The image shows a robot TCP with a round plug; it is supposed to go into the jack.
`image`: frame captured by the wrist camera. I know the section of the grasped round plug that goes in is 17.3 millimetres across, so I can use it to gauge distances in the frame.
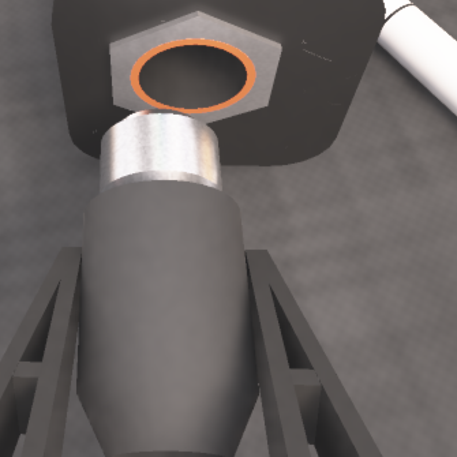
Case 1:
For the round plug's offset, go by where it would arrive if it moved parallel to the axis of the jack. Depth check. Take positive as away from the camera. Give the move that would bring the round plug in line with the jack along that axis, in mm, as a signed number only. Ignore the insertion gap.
+2.5

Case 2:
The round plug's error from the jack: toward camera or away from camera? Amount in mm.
Toward camera, 2.5 mm.

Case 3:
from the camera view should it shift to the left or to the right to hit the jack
to the right
